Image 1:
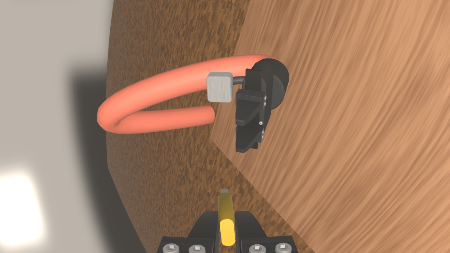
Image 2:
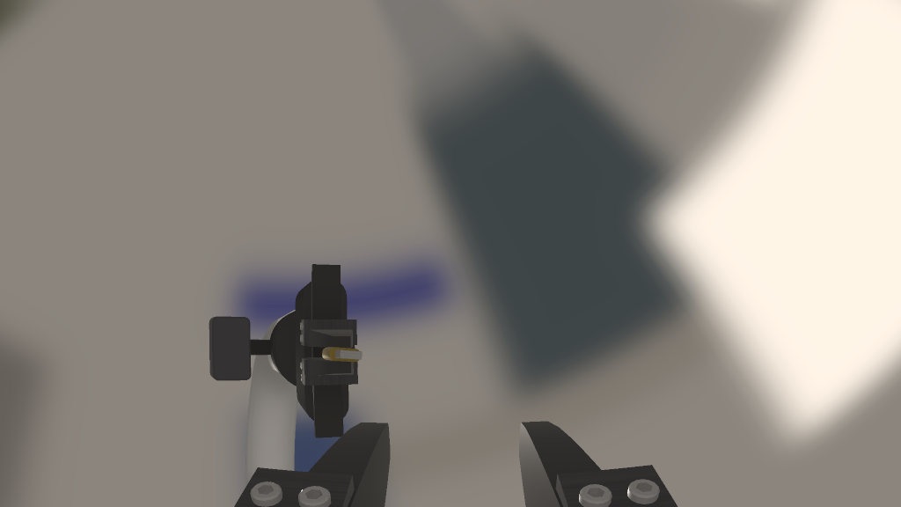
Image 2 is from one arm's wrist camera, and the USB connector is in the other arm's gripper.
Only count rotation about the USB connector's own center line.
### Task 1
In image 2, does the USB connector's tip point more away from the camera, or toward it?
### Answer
toward
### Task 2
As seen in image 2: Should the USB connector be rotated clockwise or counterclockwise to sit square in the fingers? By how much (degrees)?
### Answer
5° counterclockwise
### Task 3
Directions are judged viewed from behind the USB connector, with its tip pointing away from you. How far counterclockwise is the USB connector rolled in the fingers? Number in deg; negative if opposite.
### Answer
5
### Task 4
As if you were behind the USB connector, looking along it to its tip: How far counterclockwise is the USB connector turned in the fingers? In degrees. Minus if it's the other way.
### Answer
5
